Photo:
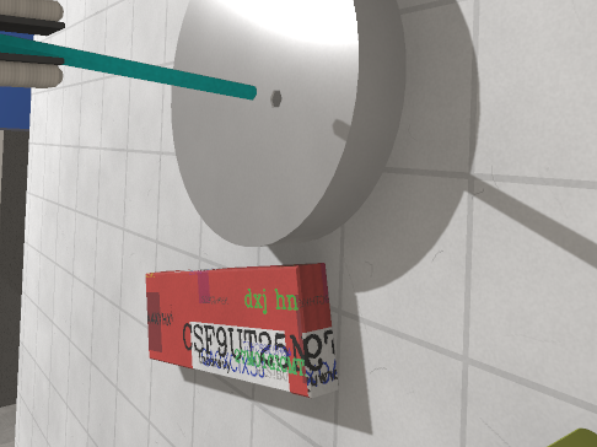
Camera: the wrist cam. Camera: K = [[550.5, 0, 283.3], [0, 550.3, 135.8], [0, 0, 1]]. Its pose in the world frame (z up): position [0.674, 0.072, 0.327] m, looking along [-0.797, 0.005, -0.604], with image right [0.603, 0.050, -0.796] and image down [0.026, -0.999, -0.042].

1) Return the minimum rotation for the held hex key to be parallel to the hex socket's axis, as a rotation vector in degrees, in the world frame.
[4, 1, 0]
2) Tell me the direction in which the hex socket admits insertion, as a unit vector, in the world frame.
[0.00, 0.00, -1.00]
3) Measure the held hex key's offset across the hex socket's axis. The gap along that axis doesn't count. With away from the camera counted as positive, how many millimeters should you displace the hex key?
8.3 mm
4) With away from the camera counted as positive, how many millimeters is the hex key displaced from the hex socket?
-8.3 mm
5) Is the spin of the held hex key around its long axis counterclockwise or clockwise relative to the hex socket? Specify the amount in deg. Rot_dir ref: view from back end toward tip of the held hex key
Unclear from this view: somewhere between 32° clockwise and 2° counterclockwise. I'd look again from closer, or from another side.
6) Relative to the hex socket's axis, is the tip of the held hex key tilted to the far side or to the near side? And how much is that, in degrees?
near side, 1°
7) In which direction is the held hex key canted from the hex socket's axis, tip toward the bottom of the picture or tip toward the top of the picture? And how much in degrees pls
down, 4°
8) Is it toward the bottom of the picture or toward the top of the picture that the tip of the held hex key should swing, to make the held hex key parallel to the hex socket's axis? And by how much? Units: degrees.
up, 4°
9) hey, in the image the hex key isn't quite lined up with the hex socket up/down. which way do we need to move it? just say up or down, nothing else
down
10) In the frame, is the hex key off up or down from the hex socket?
up
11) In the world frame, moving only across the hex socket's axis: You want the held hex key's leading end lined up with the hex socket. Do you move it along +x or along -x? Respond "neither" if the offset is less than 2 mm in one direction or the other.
-x
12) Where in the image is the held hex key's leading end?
(253, 92)
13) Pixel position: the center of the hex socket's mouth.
(275, 99)
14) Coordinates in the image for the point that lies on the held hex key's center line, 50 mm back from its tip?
(33, 49)
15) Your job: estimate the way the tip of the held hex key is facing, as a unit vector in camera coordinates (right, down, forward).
[0.80, 0.12, 0.59]
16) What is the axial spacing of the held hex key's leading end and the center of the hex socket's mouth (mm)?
13.0 mm
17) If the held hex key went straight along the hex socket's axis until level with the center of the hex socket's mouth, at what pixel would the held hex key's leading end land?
(295, 97)
